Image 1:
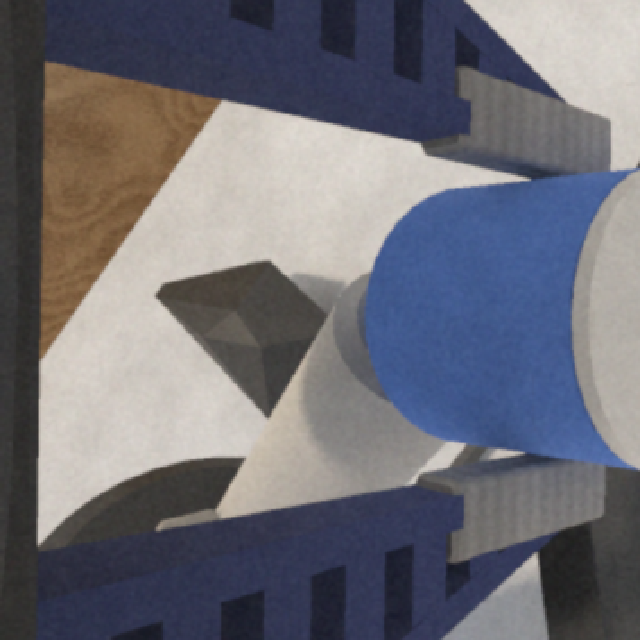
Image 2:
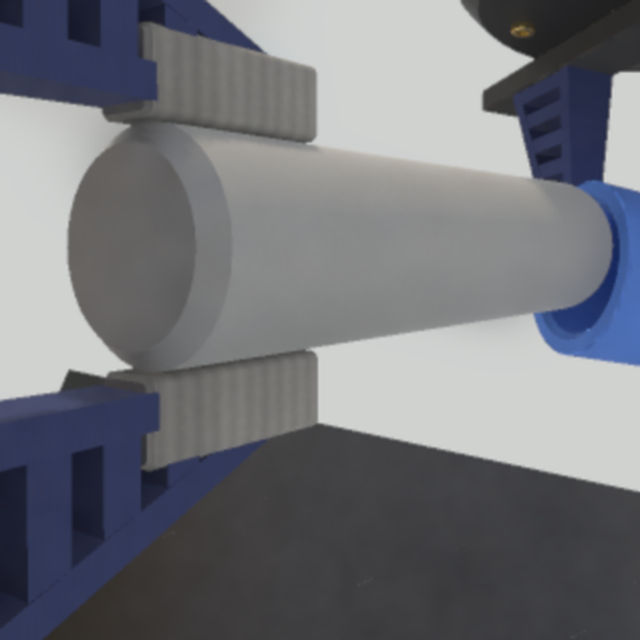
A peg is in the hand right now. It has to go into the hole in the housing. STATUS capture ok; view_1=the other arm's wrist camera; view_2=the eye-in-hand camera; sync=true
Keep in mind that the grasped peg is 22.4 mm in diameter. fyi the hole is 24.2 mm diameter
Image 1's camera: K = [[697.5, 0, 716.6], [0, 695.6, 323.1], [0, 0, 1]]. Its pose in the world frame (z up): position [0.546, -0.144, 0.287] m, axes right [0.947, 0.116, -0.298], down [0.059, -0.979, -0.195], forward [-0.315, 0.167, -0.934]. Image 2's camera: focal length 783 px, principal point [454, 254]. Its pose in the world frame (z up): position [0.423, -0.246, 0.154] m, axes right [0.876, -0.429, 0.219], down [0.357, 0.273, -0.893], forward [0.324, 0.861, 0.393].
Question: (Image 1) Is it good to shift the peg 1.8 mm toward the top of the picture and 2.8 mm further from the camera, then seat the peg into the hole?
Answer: No. Tilt the peg's rear end 32° toward the top of the picture and 14° nearer to the camera, pivoting on its tip. Then make that move, and slide it straight in.
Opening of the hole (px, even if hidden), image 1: [480, 315]
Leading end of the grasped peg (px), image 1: [433, 328]
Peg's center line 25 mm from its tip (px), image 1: [368, 414]
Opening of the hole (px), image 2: [575, 267]
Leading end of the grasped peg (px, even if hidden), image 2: [557, 245]
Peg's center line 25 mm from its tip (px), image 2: [485, 246]
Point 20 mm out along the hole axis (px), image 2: [477, 247]
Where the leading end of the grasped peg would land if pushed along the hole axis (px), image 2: [582, 251]
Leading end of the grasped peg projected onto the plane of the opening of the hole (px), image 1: [462, 329]

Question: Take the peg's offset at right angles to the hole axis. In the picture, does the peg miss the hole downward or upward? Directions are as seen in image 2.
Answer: It misses upward in the picture.

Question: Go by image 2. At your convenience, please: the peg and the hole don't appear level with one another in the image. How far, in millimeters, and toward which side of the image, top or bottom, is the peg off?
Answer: Toward the top, 3.1 mm

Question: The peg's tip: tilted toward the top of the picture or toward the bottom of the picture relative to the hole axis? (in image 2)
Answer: Up

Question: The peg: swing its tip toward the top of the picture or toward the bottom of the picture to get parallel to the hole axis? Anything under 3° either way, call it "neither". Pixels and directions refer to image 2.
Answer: Down
